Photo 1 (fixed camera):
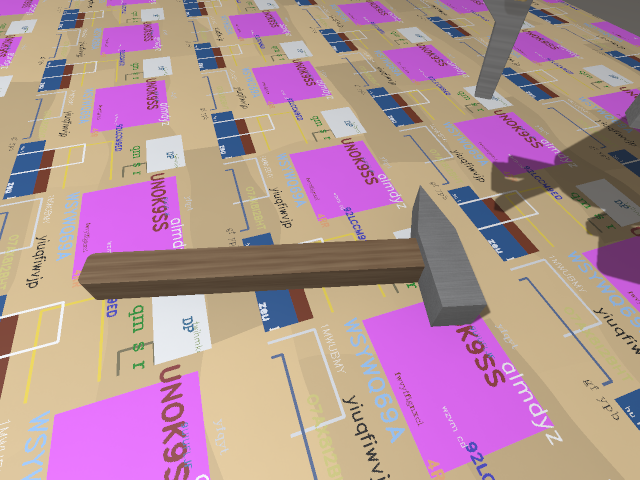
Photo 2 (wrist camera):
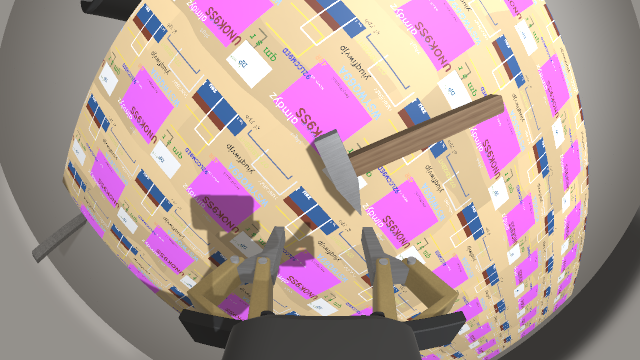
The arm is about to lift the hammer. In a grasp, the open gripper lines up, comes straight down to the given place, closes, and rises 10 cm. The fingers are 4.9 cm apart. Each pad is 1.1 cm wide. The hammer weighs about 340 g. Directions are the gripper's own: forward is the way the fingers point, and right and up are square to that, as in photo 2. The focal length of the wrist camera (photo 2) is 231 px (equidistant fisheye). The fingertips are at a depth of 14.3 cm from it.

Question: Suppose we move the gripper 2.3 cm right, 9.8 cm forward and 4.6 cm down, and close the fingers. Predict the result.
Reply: The fingers miss it, and close on air.
